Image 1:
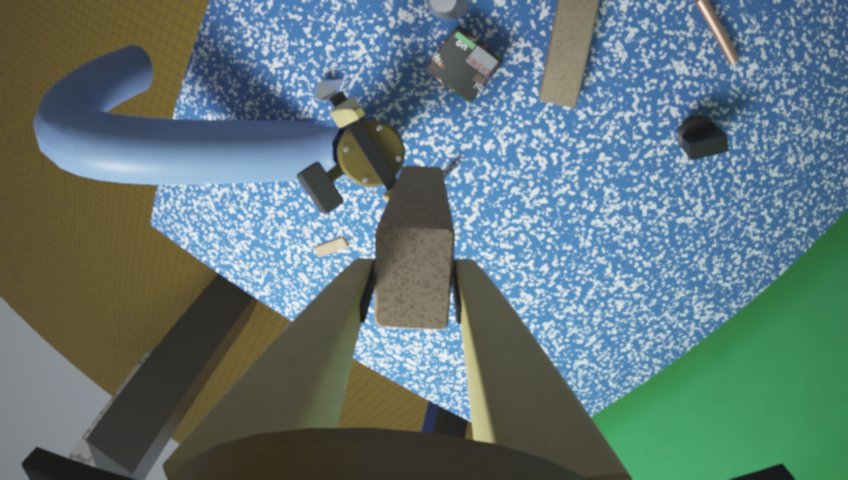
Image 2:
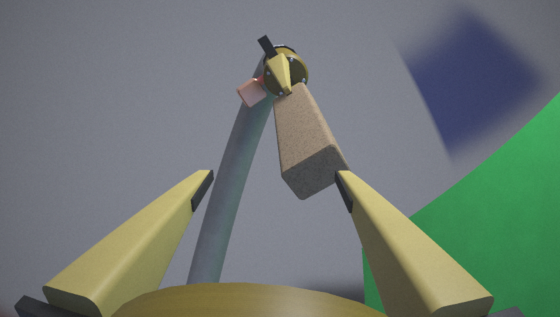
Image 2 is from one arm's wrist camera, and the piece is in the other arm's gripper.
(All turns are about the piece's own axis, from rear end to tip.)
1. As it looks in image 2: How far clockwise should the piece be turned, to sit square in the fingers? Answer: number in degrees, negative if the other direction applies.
2.8

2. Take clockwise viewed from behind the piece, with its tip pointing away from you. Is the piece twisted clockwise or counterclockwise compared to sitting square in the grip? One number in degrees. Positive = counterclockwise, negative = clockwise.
-2.8

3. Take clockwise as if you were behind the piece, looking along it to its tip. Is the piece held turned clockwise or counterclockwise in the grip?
clockwise
